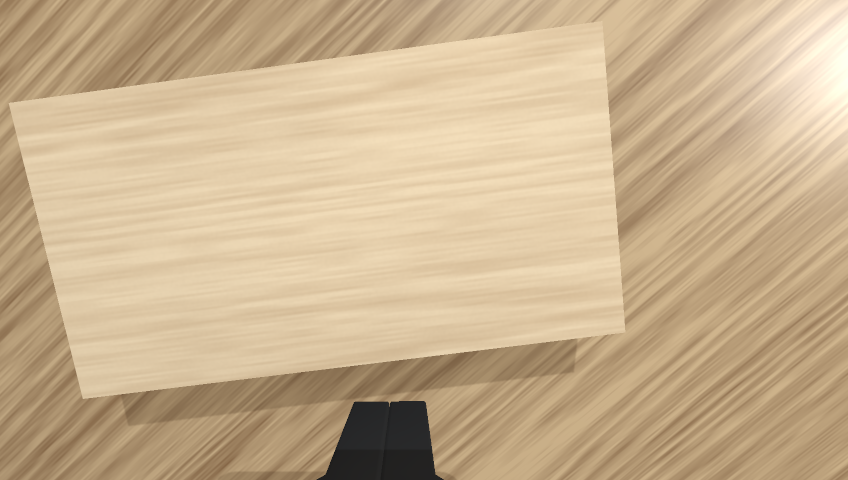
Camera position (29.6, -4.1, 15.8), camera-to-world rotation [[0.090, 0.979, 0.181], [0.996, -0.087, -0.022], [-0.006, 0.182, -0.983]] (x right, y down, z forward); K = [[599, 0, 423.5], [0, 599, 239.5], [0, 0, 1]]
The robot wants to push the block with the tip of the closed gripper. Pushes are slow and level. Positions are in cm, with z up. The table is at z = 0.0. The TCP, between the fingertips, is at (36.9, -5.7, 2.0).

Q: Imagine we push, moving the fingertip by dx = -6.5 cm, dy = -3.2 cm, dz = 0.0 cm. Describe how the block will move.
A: It slides, and turns clockwise by about 35° (seen from above).

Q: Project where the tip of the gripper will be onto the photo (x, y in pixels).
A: (224, 184)

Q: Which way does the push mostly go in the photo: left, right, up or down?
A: up

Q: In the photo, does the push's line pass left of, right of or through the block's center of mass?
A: Left of it
